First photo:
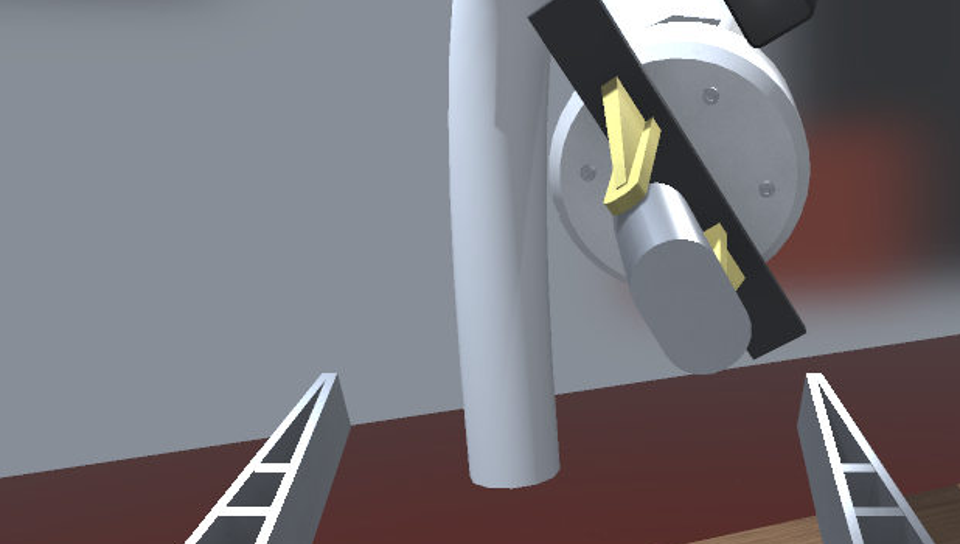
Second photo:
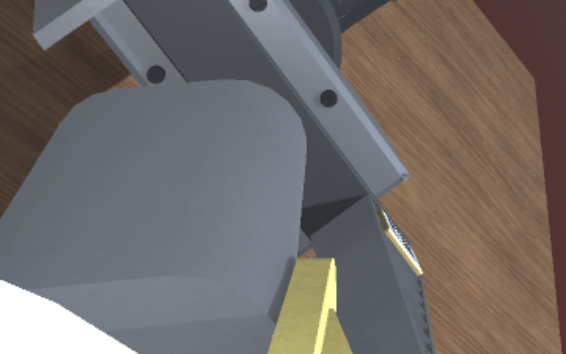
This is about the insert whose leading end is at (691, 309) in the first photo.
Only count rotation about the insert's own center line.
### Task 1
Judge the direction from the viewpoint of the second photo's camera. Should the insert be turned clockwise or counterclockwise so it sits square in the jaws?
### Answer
Clockwise
